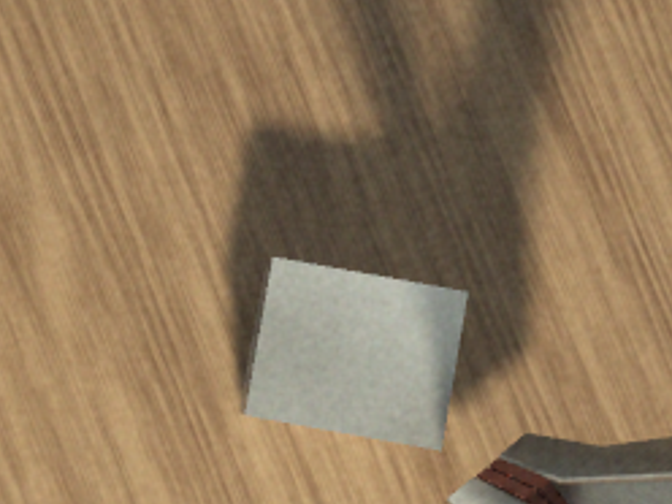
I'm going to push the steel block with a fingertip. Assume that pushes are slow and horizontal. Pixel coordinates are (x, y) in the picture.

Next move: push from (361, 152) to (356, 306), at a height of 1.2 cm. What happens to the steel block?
It slides along with almost no turn.
